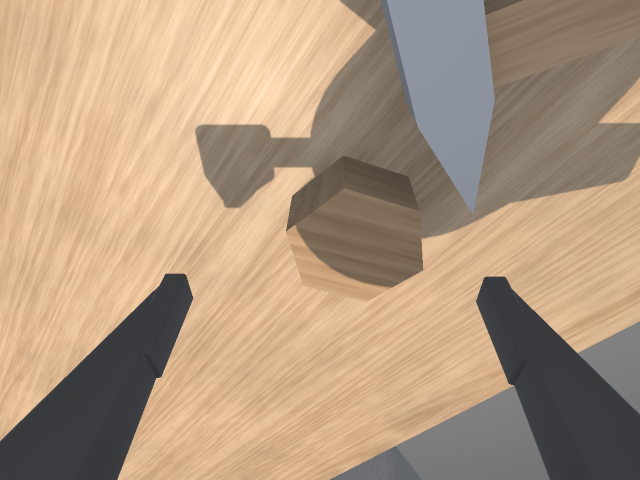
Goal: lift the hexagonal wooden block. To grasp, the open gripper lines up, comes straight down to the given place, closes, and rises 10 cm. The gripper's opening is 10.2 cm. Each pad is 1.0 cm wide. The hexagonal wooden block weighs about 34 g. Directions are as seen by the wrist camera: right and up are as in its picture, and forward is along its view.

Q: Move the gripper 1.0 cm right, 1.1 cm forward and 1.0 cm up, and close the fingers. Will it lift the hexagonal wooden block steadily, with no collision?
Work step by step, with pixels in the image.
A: Open fingertips: (226, 258) and (493, 260)
Their height above the table: 3.1 cm
Way in: clear.
Between the pads: nothing. They close 0.5 cm short of it.
Answer: No.
